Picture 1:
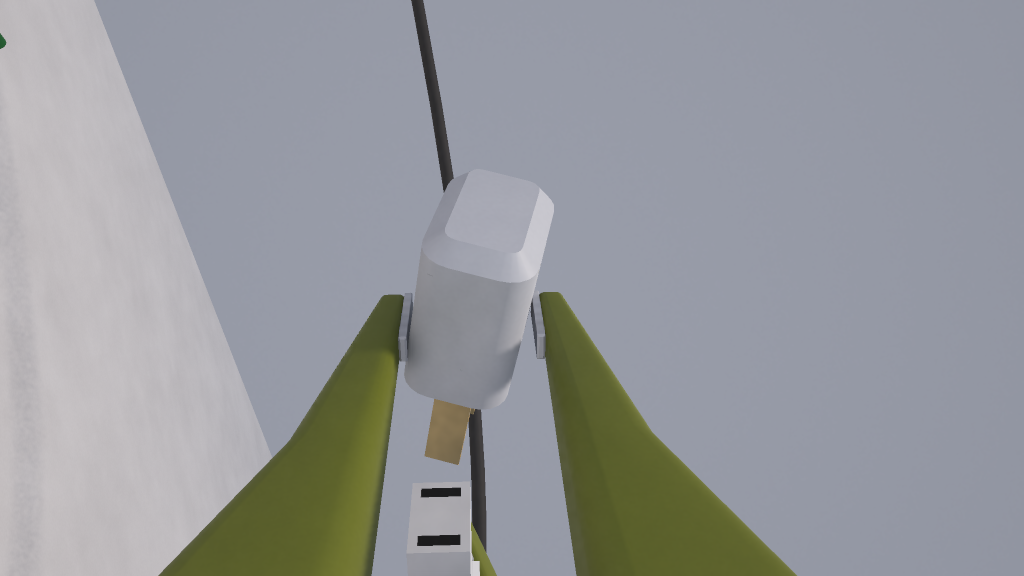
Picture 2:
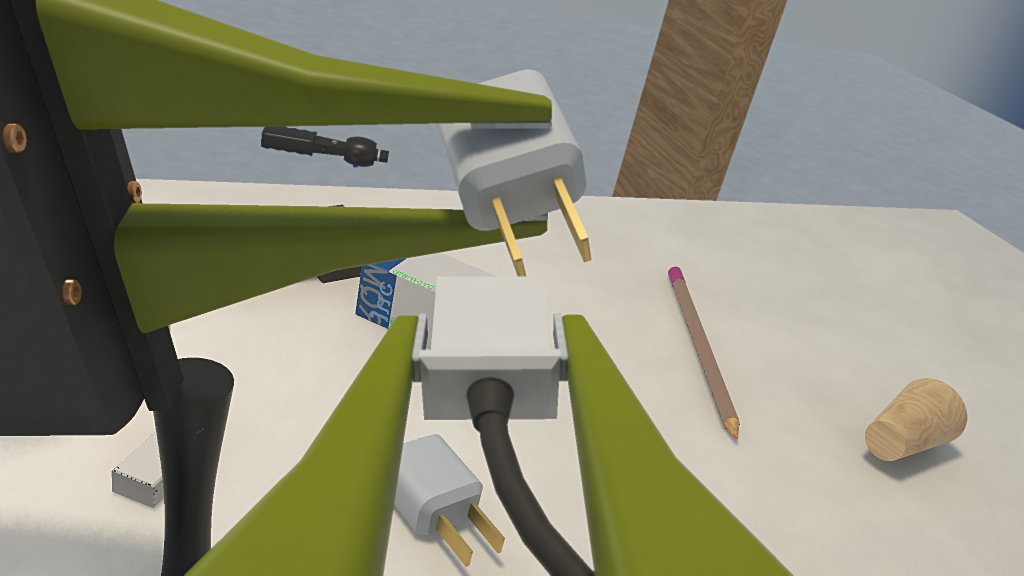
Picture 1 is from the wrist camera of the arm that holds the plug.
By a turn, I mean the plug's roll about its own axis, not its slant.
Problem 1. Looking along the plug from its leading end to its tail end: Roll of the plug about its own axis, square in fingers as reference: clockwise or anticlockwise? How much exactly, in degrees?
13° anticlockwise
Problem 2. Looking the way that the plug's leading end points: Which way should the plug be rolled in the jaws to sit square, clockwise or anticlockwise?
Anticlockwise
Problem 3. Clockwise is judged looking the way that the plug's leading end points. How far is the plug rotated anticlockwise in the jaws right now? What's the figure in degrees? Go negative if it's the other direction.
-13
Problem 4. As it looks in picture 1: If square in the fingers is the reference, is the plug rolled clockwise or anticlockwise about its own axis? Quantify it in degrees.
13° clockwise
